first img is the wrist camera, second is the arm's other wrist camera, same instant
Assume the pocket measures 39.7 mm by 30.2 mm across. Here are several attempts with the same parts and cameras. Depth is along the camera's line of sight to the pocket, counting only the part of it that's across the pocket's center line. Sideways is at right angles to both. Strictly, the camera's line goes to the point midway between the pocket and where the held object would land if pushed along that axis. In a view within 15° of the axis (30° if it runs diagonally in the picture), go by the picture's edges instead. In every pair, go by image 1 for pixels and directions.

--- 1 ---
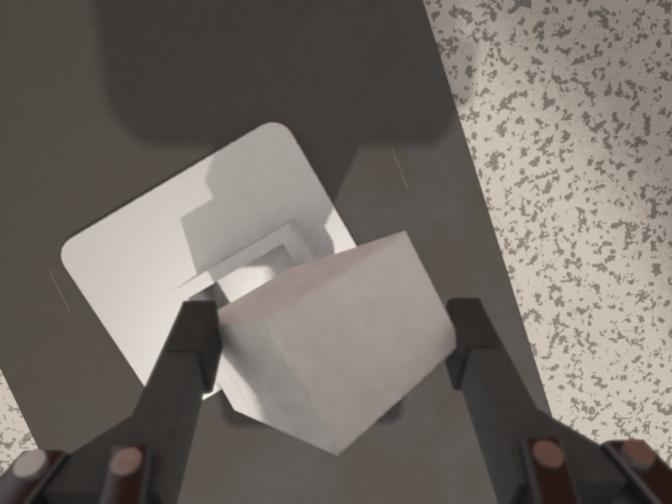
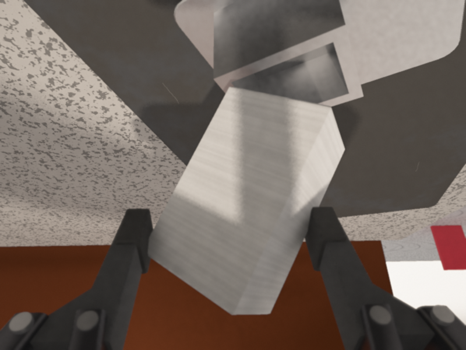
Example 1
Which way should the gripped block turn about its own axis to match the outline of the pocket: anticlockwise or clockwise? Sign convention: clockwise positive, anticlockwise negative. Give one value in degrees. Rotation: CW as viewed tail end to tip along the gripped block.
-3.0

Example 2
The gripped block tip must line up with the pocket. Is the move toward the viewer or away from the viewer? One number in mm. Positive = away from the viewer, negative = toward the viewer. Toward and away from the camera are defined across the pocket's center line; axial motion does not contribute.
-3.0

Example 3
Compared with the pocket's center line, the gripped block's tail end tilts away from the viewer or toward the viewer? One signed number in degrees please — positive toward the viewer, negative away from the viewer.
+27.5

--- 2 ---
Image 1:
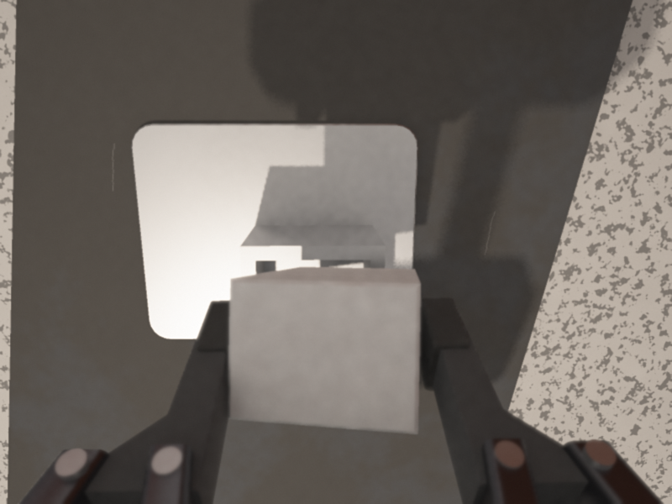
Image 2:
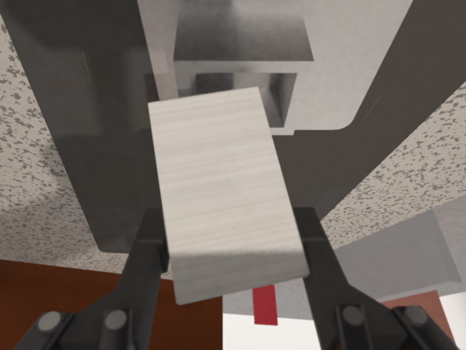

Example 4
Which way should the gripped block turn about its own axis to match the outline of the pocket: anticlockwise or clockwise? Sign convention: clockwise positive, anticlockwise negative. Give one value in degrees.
0.0

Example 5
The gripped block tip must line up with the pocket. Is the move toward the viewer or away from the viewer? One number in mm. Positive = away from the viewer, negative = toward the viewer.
-2.2

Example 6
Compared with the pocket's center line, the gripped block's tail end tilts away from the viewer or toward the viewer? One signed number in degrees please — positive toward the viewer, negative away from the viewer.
+14.6

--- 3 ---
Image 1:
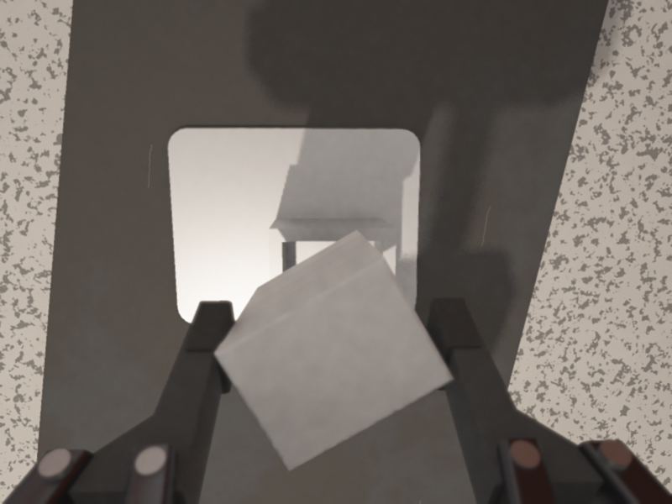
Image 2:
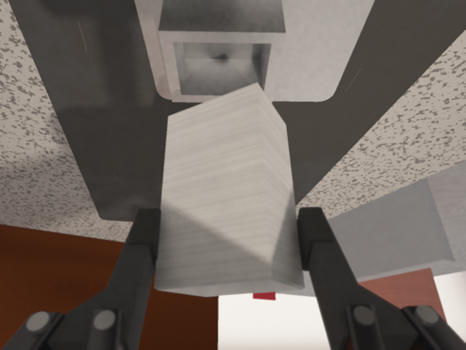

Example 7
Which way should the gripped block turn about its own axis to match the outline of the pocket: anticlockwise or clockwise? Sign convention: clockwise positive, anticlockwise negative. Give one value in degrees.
+29.8

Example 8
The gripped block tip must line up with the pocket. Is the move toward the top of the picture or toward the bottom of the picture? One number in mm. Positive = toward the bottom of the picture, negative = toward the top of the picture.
+0.8

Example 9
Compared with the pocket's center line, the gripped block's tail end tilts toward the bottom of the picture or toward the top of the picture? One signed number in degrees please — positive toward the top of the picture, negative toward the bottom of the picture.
+2.8
